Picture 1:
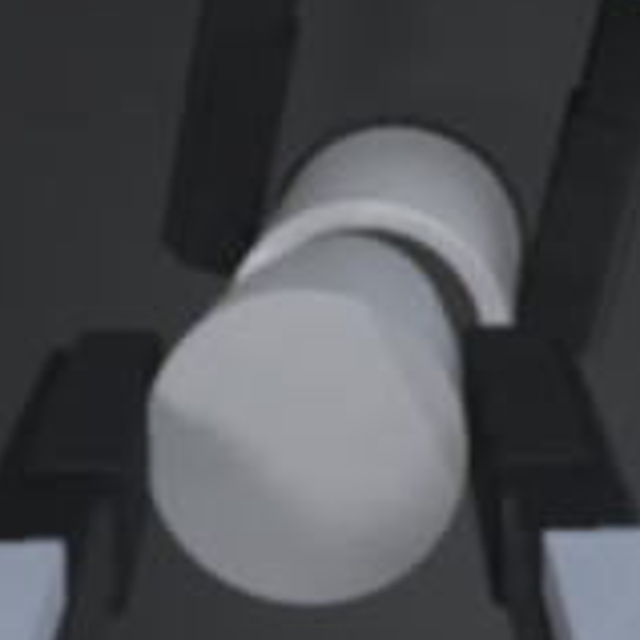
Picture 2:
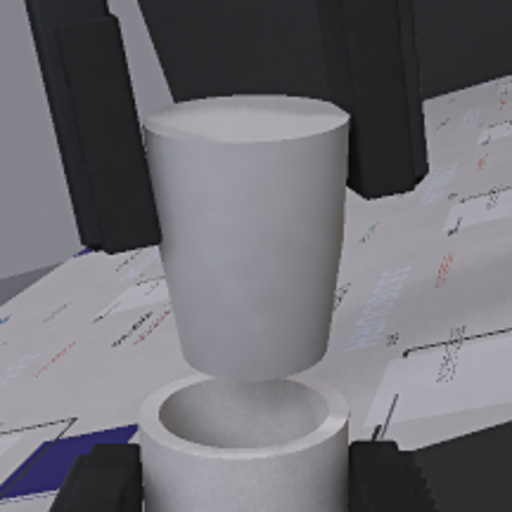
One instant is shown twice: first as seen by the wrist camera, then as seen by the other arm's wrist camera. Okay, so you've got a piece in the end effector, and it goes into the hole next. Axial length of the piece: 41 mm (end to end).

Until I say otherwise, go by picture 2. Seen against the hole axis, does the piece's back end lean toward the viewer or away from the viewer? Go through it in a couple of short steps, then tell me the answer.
Leading end at [254, 346]
30 mm back along its center line: [248, 181]
If it were straight, that would be at [251, 177]
The difference has a component of 3.1 px toward the viewer
At about 1.26 px/mm, that's 3.1 / 1.26 = 2.5 mm
Its back end leans asin(2.5 / 30) = 5° that way, so its leading end points away from the viewer
=> toward
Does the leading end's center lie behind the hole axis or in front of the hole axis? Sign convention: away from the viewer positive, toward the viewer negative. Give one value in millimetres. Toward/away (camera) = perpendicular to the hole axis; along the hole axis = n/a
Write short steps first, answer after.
Picture 2: leading end at [254, 346], hole at [244, 408]
Picture 1: leading end at [344, 334], hole at [366, 340]
Let g be the gap along the axis, d the offset away from picture 2's camera, and s the offset to the right in picture 2
s ≈ 2.2 mm
In picture 2 it looks 10.8 mm out along the axis: 0.9 g + 0.43 d = 10.8
In picture 1 it looks 0.2 mm out along the axis: 0.37 g + 0.92 d + 0.09 s = 0.2
Solving: g = 14.9 mm, d = -6.0 mm
=> -6.0
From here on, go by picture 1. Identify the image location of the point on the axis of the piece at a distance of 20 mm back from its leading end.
[326, 384]
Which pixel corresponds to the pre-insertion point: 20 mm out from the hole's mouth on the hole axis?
[347, 398]
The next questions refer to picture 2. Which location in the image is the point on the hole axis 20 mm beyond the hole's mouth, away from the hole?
[241, 307]
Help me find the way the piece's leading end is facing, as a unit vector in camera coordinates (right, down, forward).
[0.02, 0.92, 0.40]
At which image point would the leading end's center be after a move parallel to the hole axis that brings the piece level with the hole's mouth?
[256, 422]
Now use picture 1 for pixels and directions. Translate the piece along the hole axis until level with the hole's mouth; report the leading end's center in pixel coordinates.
[358, 295]
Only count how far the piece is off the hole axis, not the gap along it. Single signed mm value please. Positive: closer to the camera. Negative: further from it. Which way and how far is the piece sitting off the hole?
5.5
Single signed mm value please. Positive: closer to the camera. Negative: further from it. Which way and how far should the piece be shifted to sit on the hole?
-5.5
